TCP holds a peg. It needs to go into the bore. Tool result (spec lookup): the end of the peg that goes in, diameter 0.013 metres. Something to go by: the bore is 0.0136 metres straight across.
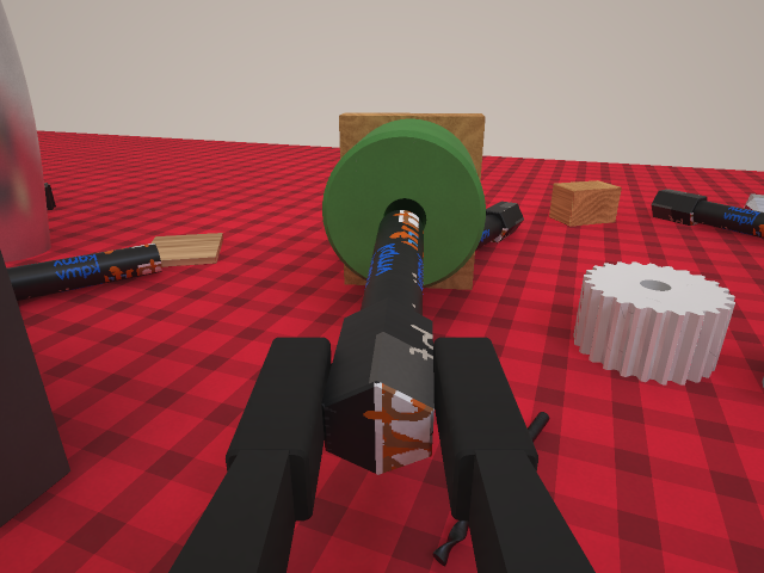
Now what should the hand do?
Tilt the peg's back end 2.7 deg left and 5.0 deg towards the camera, pivoting on its tip. Shift the peg 0.8 mm away from the camera. Then guide it straight in.
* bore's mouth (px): [404, 219]
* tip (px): [401, 231]
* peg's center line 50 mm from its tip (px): [389, 327]
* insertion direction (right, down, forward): [0.11, -0.39, 0.91]
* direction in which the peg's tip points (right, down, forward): [0.08, -0.48, 0.87]
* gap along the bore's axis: 15.6 mm
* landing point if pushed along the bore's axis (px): [404, 217]
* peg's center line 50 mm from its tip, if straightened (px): [382, 306]
